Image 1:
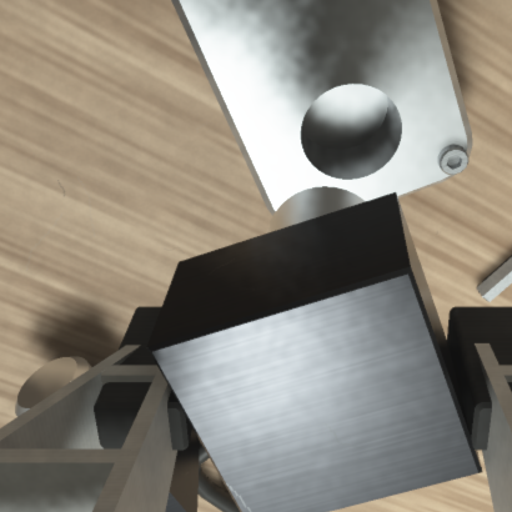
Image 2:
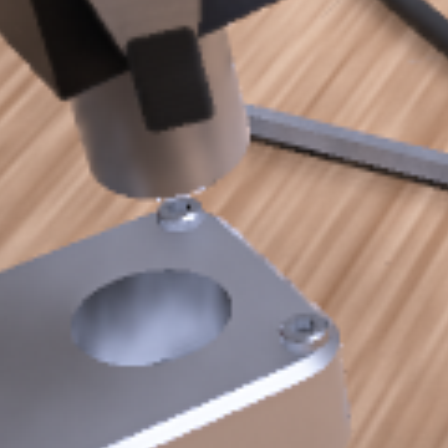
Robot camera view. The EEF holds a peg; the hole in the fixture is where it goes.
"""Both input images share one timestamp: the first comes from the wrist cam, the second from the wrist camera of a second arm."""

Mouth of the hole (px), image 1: (351,133)
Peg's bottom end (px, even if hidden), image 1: (325,234)
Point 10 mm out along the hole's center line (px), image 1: (359,154)
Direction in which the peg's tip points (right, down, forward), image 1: [0.00, -0.45, 0.89]
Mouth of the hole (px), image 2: (151,316)
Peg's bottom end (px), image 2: (172,157)
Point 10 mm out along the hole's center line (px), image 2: (139,252)
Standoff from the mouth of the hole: 0.0284 m
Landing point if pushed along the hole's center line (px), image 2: (205,346)
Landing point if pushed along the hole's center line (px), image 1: (308,161)

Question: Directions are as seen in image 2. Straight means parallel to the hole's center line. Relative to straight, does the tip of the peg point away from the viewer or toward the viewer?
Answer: away

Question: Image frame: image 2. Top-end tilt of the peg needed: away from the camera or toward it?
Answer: The top end needs tilting 7.3° away from the camera.

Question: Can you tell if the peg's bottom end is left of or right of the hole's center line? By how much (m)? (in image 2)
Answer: Right, 0.0059 m

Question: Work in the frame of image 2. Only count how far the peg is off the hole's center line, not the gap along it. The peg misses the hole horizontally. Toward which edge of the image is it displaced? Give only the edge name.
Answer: right

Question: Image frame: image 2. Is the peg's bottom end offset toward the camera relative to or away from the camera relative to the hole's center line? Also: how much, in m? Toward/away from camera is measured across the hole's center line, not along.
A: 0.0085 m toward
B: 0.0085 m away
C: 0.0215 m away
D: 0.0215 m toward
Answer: A

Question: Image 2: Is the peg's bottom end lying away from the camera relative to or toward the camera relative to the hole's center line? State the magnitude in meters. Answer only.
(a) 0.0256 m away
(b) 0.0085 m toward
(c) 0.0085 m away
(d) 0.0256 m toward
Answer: b

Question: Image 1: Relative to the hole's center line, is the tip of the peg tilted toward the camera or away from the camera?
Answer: Away
